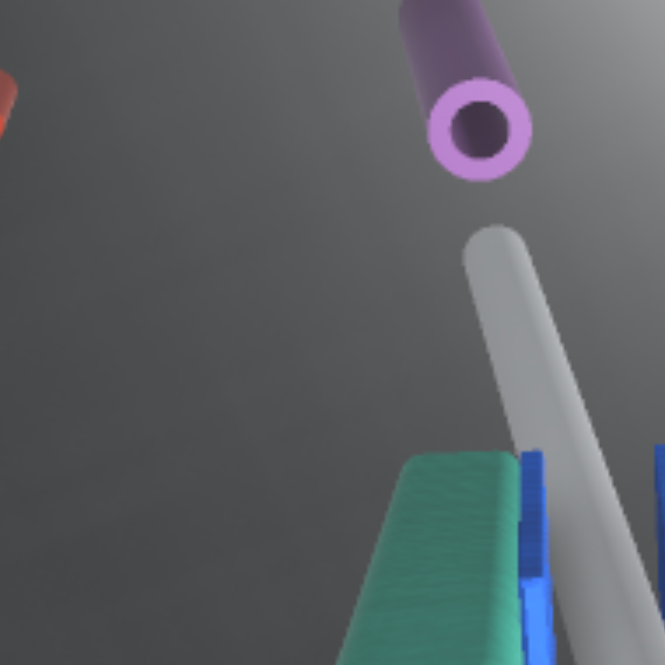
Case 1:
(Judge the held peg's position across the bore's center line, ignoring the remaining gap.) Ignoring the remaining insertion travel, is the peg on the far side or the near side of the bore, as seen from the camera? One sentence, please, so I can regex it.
It is on the near side.

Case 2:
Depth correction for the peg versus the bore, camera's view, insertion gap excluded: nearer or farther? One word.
farther

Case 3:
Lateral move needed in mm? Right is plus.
2.1 mm

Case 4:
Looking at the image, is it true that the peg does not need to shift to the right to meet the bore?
No
